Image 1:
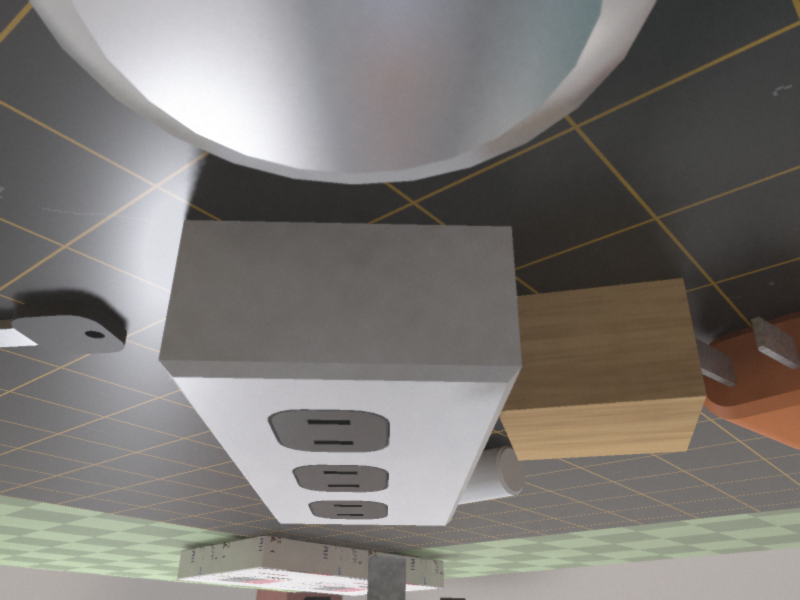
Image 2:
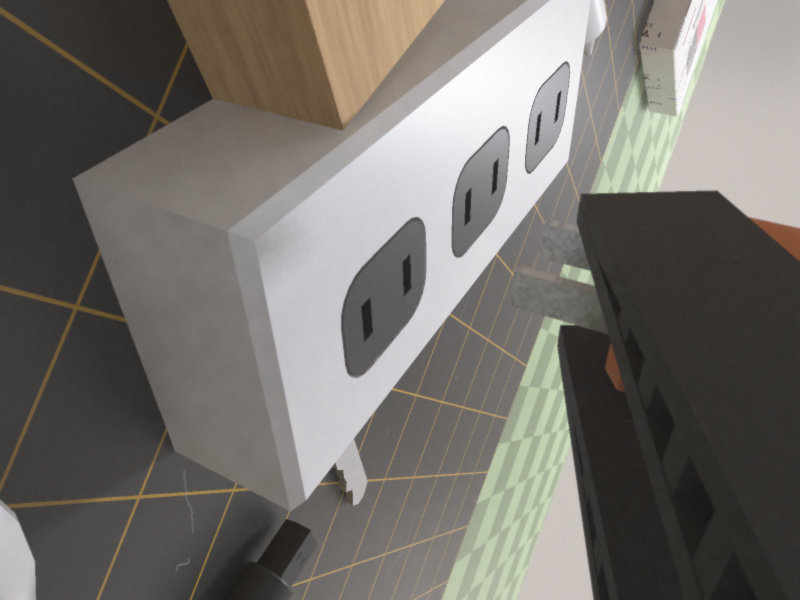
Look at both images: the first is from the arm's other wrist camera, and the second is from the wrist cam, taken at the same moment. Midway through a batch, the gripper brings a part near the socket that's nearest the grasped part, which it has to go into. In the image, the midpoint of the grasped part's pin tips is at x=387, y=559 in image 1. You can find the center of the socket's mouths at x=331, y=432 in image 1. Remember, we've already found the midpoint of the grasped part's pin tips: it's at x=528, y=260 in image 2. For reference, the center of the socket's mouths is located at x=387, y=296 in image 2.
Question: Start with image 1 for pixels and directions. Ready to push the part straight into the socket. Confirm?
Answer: Not yet. Swing the part's rear end 3° nearer to the camera, pivoting on its tip. Shift the part 11 mm to the left and 6 mm nearer to the camera. Then guide it straight in.
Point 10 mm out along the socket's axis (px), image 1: x=328, y=488
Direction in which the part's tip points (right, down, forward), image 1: [0.02, -0.91, 0.41]
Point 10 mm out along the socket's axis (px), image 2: x=442, y=315
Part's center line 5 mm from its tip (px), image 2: x=561, y=269
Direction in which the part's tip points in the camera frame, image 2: [-0.90, -0.27, 0.35]
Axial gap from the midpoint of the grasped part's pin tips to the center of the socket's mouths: 21 mm
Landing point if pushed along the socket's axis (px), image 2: x=404, y=224
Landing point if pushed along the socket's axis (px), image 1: x=389, y=442
